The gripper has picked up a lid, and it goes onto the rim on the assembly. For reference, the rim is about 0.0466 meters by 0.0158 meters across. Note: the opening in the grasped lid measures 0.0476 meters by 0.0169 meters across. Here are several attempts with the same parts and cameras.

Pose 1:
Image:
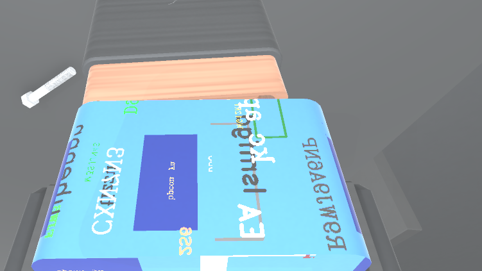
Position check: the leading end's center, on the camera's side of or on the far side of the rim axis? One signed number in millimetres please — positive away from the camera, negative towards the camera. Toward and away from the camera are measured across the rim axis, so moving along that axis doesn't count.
-0.6
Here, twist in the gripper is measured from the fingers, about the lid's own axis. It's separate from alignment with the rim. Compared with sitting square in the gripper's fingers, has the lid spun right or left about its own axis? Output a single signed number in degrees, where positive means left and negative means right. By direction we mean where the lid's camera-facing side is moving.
0
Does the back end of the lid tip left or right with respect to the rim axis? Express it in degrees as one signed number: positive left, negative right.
4
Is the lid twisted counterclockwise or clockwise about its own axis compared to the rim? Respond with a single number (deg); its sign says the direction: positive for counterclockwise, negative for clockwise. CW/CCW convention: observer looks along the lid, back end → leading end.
0
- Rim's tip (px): (187, 120)

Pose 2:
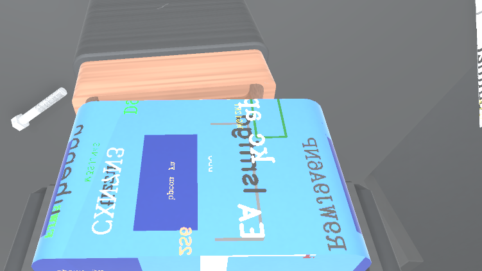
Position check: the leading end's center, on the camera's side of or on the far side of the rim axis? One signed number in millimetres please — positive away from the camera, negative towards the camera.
1.0
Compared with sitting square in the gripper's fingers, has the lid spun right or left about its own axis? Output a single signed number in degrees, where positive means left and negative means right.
0
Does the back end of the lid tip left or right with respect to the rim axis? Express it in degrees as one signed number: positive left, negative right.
6
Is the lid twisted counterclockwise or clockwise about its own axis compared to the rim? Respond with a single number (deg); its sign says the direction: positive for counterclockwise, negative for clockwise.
0
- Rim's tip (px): (177, 112)

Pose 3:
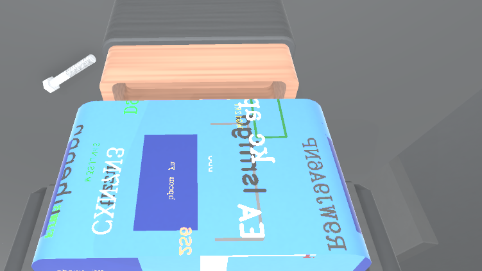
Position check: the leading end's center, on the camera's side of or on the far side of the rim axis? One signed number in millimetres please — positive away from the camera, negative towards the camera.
0.0
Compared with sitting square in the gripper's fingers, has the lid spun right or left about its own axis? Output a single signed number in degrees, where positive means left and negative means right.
0
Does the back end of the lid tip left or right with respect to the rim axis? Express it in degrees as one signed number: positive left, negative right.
0
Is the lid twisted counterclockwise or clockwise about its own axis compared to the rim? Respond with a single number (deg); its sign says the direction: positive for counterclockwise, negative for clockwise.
0
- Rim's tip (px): (199, 102)

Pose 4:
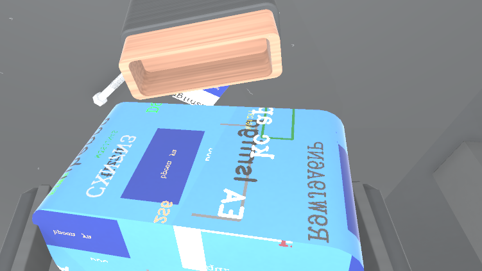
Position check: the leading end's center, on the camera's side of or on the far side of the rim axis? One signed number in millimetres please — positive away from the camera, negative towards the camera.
-0.7
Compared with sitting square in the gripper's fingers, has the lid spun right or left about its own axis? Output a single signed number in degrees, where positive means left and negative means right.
6
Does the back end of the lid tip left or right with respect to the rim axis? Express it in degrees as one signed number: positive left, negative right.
13
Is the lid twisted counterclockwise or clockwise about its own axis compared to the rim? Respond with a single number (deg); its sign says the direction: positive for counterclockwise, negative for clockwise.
-5
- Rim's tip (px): (200, 69)

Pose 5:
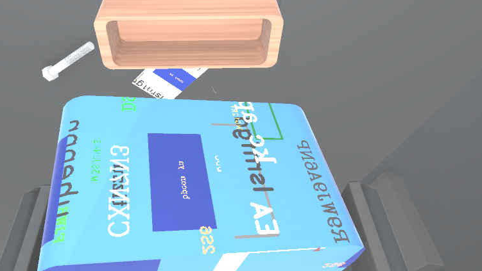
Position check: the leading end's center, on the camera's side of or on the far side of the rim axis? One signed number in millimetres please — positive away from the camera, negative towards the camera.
8.8
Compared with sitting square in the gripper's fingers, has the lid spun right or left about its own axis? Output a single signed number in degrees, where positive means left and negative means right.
-12
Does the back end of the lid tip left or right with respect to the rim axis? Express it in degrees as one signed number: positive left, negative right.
-8
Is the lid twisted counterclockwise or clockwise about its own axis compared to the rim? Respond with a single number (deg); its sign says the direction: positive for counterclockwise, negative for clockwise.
-12
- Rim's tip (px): (189, 43)
